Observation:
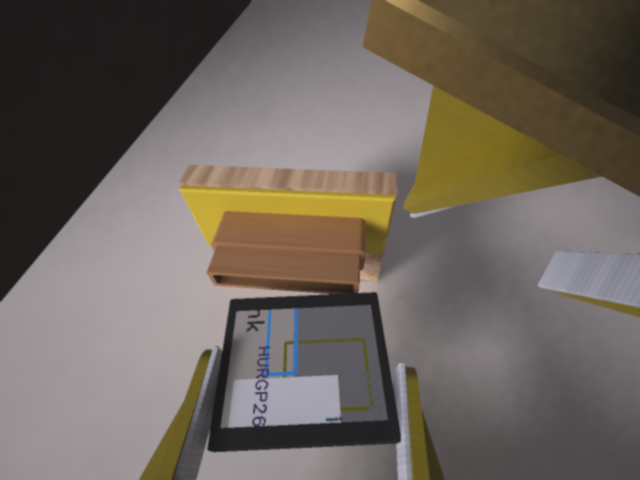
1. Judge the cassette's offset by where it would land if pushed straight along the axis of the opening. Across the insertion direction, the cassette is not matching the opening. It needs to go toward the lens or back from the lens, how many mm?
Back from the lens, 1.3 mm.
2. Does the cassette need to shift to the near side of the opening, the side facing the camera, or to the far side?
far
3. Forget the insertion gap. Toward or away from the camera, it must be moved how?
Away from the camera
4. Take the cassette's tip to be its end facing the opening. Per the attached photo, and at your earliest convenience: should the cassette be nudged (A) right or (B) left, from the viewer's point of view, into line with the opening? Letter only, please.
B
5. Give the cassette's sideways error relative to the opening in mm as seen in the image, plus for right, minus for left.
+8.4 mm
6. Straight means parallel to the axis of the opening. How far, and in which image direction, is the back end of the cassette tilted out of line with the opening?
7° to the right
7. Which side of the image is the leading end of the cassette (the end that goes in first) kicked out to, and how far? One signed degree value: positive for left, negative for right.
7°
